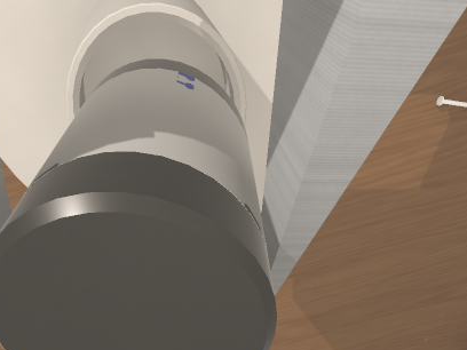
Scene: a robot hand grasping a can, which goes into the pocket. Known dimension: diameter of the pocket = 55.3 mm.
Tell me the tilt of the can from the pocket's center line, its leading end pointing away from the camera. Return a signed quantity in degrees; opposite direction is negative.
1
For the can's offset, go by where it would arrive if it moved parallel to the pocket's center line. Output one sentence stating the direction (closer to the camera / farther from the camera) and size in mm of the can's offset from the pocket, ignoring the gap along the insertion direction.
The can is 3.5 mm farther from the camera.
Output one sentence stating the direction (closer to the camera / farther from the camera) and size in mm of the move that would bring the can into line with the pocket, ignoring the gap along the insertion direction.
Move it 3.5 mm closer to the camera.
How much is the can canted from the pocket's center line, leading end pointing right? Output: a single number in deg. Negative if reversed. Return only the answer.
8
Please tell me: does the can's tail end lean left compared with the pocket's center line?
yes
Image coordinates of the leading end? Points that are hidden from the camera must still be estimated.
(164, 156)
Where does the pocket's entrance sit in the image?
(159, 116)
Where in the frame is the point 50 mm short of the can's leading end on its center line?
(149, 241)
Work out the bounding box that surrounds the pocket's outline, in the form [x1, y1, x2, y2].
[79, 20, 235, 190]
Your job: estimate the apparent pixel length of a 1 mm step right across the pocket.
2.8
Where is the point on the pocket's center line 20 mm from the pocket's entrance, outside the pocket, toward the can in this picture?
(163, 138)
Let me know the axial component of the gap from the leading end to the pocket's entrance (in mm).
25.5 mm
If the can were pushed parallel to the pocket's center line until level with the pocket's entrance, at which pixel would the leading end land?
(160, 127)
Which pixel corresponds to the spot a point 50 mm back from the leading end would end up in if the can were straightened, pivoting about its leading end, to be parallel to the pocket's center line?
(178, 242)
